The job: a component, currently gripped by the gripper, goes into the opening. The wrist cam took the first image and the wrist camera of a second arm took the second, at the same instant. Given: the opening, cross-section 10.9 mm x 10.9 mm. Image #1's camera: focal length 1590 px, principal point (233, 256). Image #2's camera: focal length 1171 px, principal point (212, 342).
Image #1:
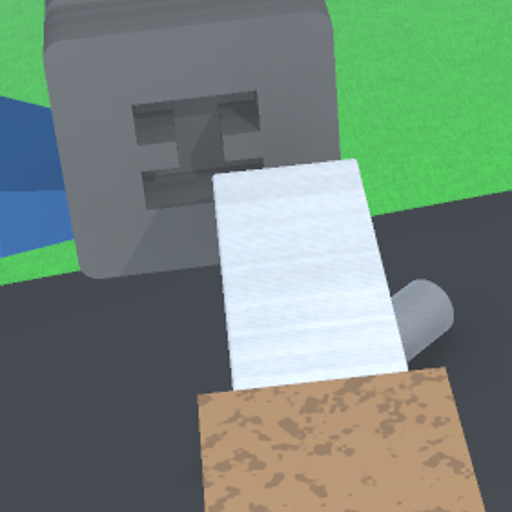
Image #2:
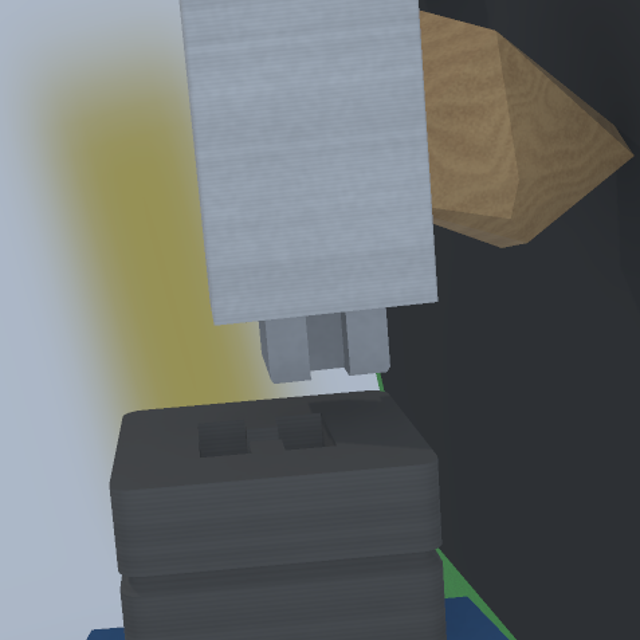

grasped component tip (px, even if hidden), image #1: (286, 224)
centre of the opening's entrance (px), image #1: (200, 151)
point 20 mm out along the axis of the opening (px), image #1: (217, 282)
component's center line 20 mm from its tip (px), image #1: (309, 361)
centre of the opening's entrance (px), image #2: (263, 434)
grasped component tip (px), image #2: (323, 365)
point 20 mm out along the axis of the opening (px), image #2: (245, 195)
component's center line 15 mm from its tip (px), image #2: (309, 197)
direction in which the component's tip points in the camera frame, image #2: [0.10, 0.97, 0.20]
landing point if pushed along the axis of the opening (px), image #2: (326, 408)
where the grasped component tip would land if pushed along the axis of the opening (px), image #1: (282, 200)

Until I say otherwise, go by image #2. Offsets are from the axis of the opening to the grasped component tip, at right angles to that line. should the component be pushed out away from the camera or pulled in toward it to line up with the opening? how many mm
pulled in toward the camera, 7 mm

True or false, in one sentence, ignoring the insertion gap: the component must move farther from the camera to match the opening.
False, it must not move farther from the camera.

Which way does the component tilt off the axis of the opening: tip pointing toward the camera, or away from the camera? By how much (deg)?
1° away

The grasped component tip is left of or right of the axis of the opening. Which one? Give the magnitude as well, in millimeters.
6 mm right

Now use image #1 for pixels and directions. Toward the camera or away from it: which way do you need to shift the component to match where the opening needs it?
Toward

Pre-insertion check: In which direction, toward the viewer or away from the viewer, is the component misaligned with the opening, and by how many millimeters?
Away from the viewer, 6 mm
